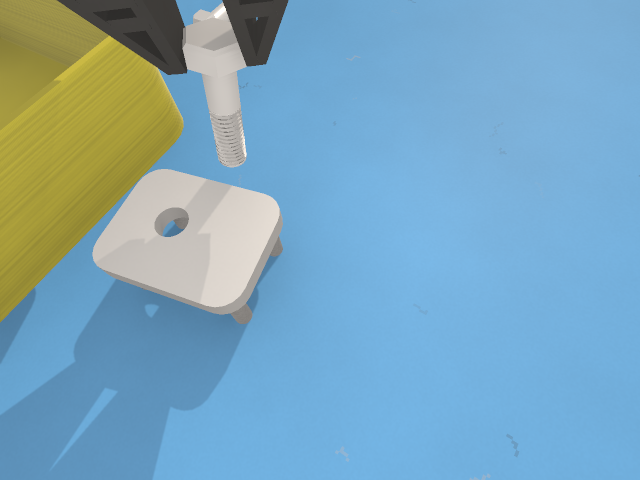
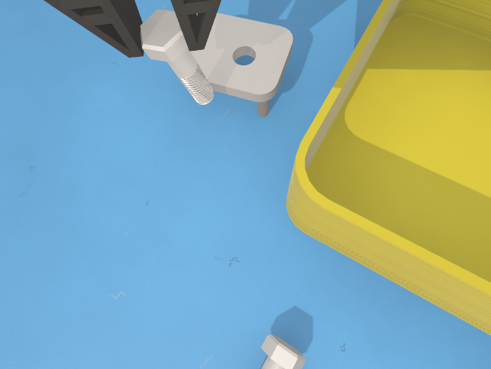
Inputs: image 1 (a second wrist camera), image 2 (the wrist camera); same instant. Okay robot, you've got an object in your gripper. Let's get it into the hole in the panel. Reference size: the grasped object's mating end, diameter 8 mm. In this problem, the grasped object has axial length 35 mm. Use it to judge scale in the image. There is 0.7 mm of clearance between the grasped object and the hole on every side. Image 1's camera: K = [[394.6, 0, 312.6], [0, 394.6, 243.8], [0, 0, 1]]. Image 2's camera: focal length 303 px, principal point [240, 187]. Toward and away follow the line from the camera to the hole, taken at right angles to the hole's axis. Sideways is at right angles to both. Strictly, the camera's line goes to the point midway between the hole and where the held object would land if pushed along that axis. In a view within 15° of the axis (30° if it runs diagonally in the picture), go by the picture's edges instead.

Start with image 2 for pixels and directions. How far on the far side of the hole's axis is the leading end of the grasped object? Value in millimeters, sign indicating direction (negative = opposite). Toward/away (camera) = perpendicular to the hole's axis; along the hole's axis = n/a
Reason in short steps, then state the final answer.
Image 2: tip at [204, 95], hole at [244, 55]
Image 1: tip at [232, 157], hole at [171, 221]
Let g be the gap along the axis, d the offset away from image 2's camera, and s the offset to the right in image 2
s ≈ -18.1 mm
In image 2 it looks -12.1 mm out along the axis: 0.66 g + 0.75 d + 0.08 s = -12.1
In image 1 it looks 5.3 mm out along the axis: 0.65 g - 0.66 d + 0.38 s = 5.3
Solving: g = 2.3 mm, d = -16.2 mm
=> -16.2
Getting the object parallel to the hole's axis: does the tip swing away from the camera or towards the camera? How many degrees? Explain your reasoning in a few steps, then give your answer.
Tip at [204, 95]
30 mm back along its center line: [168, 41]
If it were straight, that would be at [184, 33]
The difference has a component of 3.4 px towards the camera
At about 2.78 px/mm, that's 3.4 / 2.78 = 1.2 mm
Its upper end leans asin(1.2 / 30) = 2° that way, so its tip points away from the camera
=> towards, 2 deg
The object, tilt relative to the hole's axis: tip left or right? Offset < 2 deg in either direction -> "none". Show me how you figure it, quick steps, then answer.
Tip at [204, 95]
30 mm back along its center line: [168, 41]
If it were straight, that would be at [184, 33]
The difference has a component of 16.6 px left
At about 3.51 px/mm, that's 16.6 / 3.51 = 4.7 mm
Its upper end leans asin(4.7 / 30) = 9° that way, so its tip points right
=> right
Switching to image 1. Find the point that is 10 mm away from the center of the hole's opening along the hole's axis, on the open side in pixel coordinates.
[154, 199]
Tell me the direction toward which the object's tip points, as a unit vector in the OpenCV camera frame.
[-0.06, 0.54, 0.84]
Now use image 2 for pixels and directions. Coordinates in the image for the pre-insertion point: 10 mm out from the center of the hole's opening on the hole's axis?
[242, 36]
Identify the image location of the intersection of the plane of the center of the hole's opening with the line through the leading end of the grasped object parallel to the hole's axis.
[205, 99]
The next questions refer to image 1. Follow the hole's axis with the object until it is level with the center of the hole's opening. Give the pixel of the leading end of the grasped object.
[234, 163]
